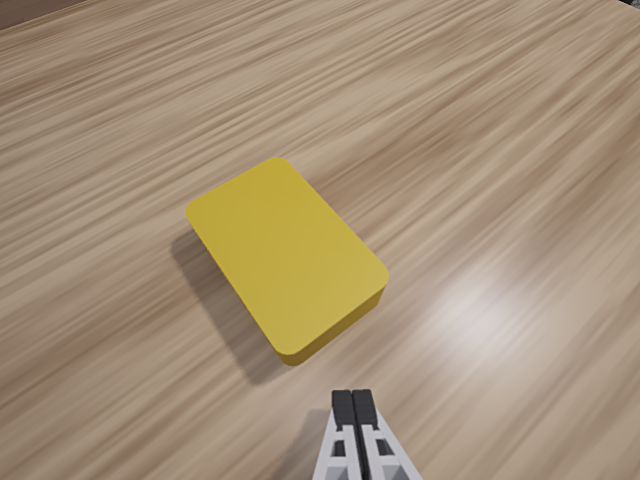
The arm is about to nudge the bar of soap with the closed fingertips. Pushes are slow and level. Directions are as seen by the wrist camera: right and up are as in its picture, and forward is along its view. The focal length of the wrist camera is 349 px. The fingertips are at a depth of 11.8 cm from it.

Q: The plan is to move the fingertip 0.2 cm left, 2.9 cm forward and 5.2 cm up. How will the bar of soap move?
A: It slides, and turns counterclockwise by about 25° (seen from above).

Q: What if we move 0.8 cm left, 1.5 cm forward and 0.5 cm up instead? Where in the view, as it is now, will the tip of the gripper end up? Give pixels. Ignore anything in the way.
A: [327, 373]

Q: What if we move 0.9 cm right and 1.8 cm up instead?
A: [376, 350]

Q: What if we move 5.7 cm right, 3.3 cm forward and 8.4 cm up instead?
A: [477, 174]
